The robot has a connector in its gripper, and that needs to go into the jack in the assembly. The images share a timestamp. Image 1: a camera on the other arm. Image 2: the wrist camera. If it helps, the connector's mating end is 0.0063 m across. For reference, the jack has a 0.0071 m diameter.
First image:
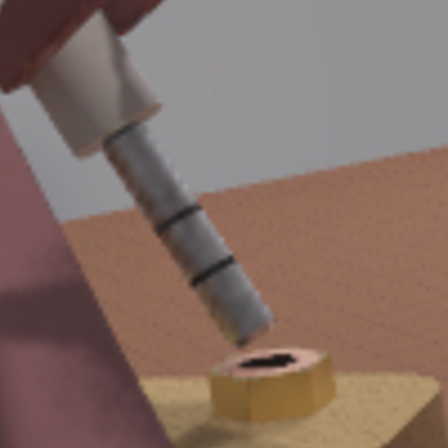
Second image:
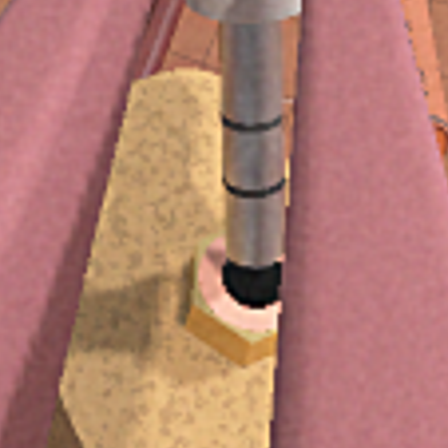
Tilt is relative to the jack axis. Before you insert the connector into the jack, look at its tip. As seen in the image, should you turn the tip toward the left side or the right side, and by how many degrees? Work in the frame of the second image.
The left side, 19 degrees
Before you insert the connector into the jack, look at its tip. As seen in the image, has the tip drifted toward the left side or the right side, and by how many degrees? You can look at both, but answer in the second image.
The right side, 19 degrees
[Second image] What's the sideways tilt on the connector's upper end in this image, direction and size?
Left, 19°
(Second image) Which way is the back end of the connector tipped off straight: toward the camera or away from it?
The back end is tipped away from the camera.
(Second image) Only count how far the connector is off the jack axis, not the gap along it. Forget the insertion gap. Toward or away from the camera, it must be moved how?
Toward the camera
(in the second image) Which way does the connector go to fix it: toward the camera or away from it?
Toward the camera, 0.7 mm.
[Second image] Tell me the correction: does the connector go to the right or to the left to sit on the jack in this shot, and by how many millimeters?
To the right, 0.7 millimeters
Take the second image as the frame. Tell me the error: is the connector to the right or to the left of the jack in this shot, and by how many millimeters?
To the left, 0.7 millimeters
